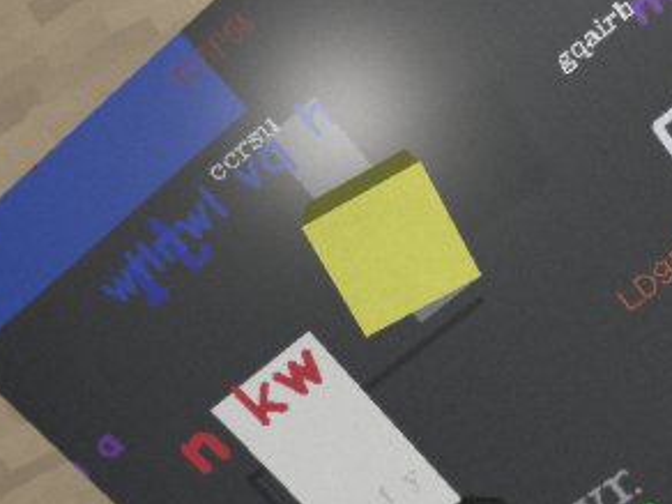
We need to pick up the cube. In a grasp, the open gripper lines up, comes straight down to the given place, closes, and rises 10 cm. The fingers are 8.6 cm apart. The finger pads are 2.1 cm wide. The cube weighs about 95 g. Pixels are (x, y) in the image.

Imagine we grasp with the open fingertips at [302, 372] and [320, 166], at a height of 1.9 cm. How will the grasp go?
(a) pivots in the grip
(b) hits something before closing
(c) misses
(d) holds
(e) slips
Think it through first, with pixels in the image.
Way in: clear.
The fingers overlap it by 2.8 cm from their tips.
They meet a corner or a slope.
That's too steep for friction to hold.
Answer: e
